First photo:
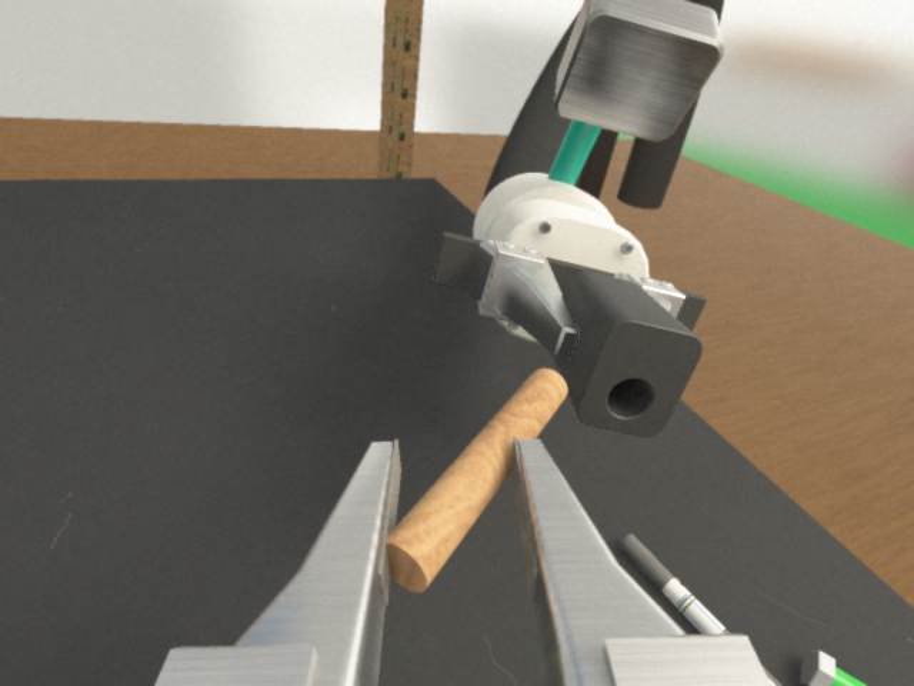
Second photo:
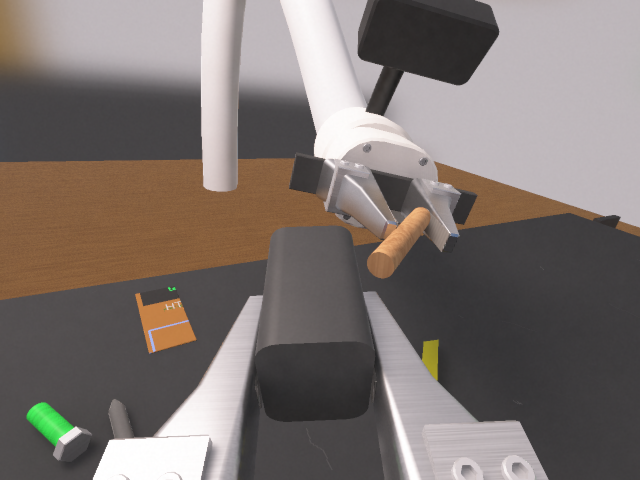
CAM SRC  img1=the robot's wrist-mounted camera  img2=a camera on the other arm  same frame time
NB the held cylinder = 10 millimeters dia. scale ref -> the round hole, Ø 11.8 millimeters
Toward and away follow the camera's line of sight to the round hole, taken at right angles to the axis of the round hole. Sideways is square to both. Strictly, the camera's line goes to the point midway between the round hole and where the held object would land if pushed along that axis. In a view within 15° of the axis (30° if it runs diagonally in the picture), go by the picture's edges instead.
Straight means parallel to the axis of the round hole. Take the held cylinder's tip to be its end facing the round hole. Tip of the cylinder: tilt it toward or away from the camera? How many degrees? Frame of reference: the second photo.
Away, 19°
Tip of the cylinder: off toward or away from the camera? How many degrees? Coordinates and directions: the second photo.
Toward, 19°
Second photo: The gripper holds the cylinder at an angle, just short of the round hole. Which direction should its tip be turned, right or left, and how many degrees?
Right, 28 degrees
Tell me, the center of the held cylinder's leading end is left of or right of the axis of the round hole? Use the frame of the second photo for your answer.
right
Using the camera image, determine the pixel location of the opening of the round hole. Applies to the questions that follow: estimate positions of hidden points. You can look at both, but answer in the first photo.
(630, 399)
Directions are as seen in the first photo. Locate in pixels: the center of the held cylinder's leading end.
(548, 386)
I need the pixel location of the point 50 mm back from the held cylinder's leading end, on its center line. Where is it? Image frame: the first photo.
(435, 525)
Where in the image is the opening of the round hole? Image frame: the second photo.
(312, 276)
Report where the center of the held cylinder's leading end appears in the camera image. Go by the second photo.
(380, 265)
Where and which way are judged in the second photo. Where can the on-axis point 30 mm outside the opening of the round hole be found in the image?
(311, 227)
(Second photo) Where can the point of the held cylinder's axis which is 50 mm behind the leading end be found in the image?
(415, 223)
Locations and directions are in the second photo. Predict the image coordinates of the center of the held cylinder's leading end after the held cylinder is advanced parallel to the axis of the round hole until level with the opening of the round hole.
(382, 273)
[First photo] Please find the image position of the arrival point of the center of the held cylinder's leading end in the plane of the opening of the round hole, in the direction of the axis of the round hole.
(545, 378)
